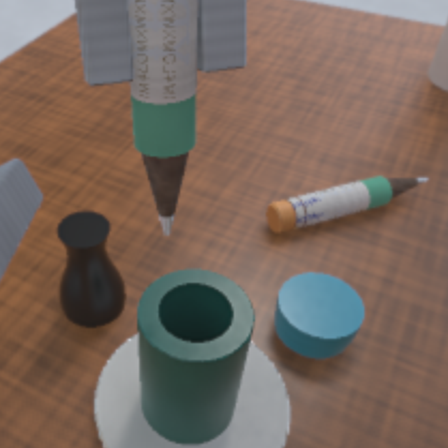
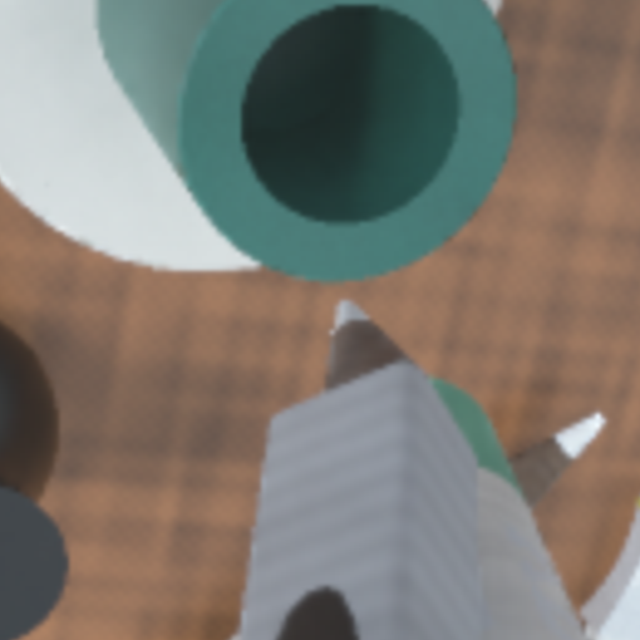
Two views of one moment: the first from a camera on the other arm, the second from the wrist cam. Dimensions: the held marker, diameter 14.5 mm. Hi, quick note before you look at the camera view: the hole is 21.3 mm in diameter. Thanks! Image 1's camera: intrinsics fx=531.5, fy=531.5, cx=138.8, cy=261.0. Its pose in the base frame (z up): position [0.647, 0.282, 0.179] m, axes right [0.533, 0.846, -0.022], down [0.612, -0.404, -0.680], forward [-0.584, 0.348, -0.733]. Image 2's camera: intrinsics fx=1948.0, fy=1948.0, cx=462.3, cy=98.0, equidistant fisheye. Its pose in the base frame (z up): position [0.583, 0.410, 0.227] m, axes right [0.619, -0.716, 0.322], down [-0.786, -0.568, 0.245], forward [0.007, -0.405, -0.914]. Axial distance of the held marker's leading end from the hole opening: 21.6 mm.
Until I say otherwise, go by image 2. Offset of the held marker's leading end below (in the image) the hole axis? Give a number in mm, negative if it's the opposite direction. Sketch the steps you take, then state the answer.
Leading end at (346, 308), hole at (351, 115)
Gap along the axis ≈ 21.6 mm
Pushed straight in, it lands at (284, 229)
Its miss has a component of 107.4 px down in the image
Scale that way ≈ 10.23 px/mm
Offset = 107.4 / 10.23 = 10.5 mm
=> 10.5
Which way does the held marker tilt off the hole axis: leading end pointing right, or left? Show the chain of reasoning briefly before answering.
Leading end at (346, 308)
10 mm back along its center line: (363, 362)
If it were straight, that would be at (380, 352)
The difference has a component of 16.0 px left
At about 12.24 px/mm, that's 16.0 / 12.24 = 1.3 mm
Its tail end leans asin(1.3 / 10) = 7° that way, so its leading end points right
=> Right
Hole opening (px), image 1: (195, 311)
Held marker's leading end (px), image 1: (167, 233)
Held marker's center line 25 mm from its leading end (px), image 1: (164, 147)
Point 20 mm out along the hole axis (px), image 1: (199, 263)
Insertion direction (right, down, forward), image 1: [0.02, 0.68, 0.73]
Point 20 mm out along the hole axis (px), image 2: (416, 176)
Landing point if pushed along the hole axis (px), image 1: (165, 286)
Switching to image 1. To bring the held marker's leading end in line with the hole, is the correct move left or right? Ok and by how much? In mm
8.9 mm right
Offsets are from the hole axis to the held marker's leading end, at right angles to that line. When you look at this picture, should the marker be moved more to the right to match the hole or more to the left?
right
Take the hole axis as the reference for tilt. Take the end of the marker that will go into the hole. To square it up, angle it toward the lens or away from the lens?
Away from the lens
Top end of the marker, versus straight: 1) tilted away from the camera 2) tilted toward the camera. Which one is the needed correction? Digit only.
2
